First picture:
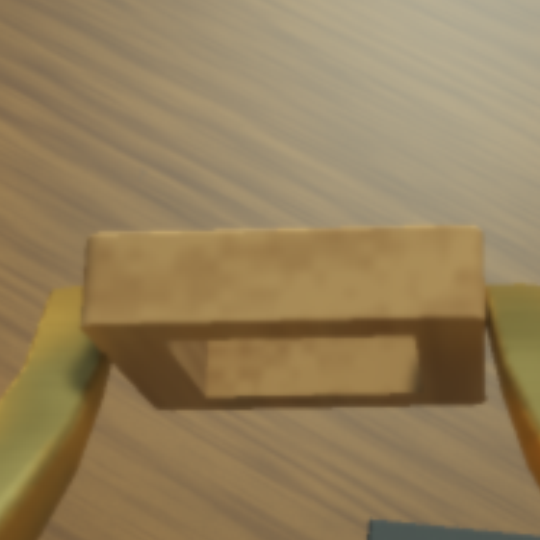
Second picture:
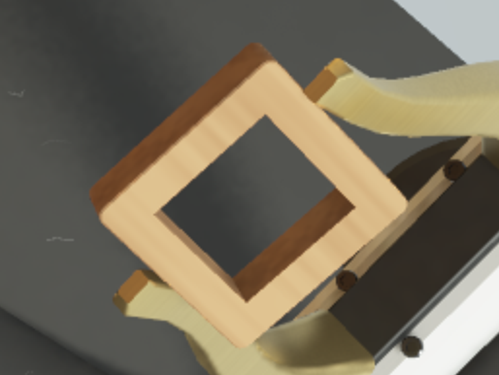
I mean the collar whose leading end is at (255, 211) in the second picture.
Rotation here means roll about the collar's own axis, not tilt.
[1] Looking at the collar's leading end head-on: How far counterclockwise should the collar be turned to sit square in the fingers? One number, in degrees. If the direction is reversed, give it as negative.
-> 6
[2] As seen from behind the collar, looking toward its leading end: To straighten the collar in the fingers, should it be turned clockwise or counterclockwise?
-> Clockwise
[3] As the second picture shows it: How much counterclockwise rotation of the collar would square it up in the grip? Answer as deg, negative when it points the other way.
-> 6
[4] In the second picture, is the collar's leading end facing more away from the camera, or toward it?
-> Toward
